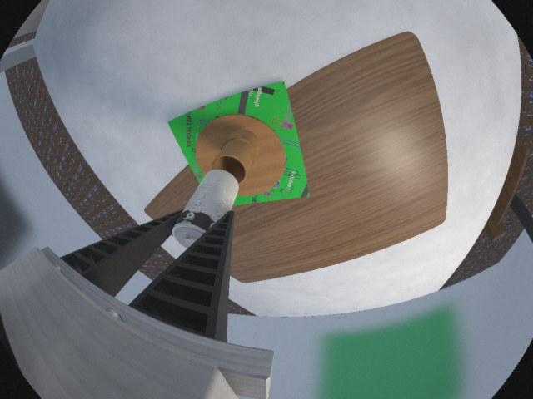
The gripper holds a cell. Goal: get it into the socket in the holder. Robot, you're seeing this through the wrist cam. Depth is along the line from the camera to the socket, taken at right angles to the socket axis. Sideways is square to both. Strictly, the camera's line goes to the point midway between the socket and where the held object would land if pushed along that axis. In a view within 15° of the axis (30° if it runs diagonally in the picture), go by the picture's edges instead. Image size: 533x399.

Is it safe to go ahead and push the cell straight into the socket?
Yes. It's lined up and straight, so guide it straight in.

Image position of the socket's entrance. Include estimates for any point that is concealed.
(228, 171)

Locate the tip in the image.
(221, 184)

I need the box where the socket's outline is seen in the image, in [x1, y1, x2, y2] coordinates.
[213, 156, 245, 184]

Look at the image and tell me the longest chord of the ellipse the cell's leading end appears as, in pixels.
36 px

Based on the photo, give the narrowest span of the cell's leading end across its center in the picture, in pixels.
27 px

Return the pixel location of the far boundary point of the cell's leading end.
(215, 195)

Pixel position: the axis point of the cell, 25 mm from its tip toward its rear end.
(208, 209)

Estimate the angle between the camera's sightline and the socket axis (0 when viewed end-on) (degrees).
38 deg

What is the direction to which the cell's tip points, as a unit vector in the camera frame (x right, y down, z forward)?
[0.14, -0.66, 0.74]

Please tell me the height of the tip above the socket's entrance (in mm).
17 mm

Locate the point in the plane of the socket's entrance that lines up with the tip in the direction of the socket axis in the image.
(228, 171)

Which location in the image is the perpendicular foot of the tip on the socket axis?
(221, 184)
